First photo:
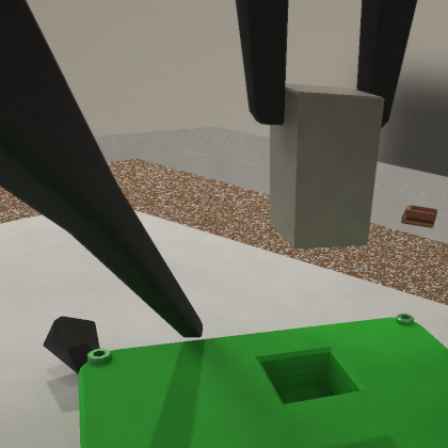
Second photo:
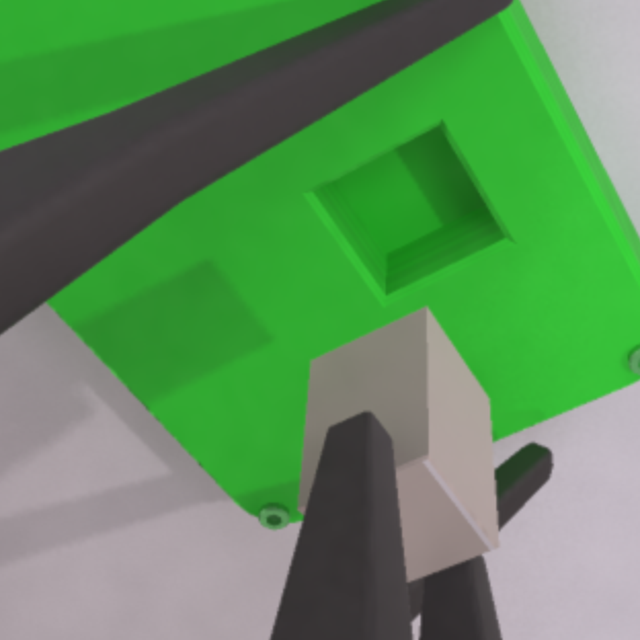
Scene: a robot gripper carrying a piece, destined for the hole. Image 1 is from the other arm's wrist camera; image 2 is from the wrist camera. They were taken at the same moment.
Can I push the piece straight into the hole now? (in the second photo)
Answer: Yes. It's lined up and straight, so guide it straight in.
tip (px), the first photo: (317, 234)
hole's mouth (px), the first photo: (309, 372)
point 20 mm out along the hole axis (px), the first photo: (313, 302)
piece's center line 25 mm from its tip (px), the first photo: (324, 100)
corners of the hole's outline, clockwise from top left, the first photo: (259, 358), (330, 348), (361, 388), (284, 401)
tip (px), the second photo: (401, 378)
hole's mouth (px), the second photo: (410, 219)
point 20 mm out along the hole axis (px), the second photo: (411, 300)
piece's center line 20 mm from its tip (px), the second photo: (400, 488)
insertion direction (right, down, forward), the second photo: [0.00, -0.72, 0.69]
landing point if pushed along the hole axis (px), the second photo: (401, 220)
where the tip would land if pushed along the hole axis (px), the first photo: (309, 375)

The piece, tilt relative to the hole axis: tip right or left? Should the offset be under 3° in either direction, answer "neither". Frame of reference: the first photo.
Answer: neither
